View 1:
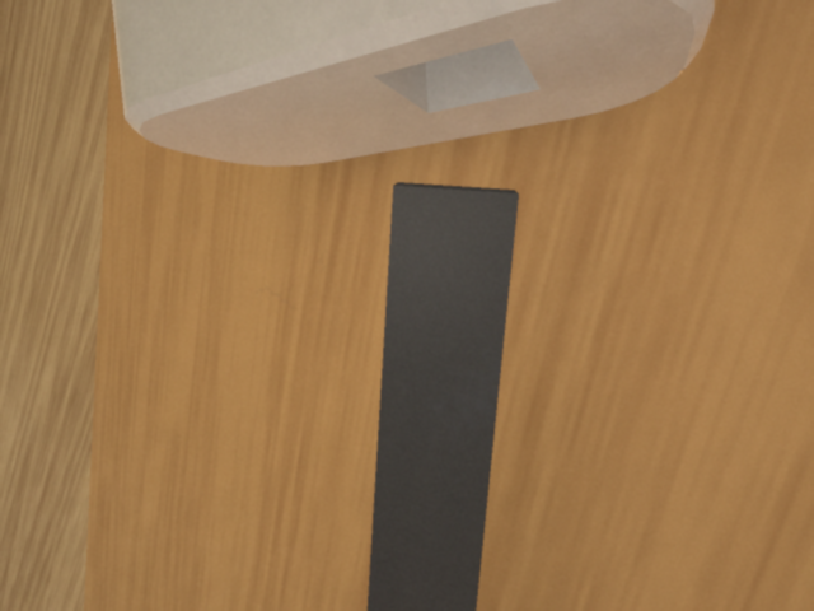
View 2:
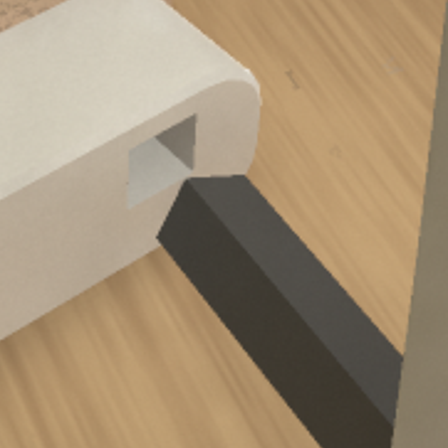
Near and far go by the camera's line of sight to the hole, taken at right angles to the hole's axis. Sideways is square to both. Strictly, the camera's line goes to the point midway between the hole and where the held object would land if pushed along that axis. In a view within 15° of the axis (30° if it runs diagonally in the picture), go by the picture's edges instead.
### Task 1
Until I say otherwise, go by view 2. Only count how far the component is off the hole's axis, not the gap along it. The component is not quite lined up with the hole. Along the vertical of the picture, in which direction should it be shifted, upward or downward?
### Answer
Upward
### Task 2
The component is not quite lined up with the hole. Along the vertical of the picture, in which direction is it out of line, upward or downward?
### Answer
Downward
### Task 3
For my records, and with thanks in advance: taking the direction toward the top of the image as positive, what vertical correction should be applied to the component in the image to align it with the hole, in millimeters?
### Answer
+0.9 mm
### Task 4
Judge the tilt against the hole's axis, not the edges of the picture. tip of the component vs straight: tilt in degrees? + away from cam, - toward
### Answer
+4.1°
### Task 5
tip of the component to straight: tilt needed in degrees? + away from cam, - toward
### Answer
-4.1°
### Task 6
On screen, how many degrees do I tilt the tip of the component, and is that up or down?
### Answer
6.7°, down
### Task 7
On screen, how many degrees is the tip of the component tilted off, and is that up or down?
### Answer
6.7°, up
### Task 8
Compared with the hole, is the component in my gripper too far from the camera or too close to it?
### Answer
It's too close to the camera.
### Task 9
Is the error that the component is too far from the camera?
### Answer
No
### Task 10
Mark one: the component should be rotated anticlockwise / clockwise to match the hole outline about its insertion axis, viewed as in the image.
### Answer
anticlockwise
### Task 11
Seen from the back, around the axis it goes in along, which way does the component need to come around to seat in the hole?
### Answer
Counterclockwise
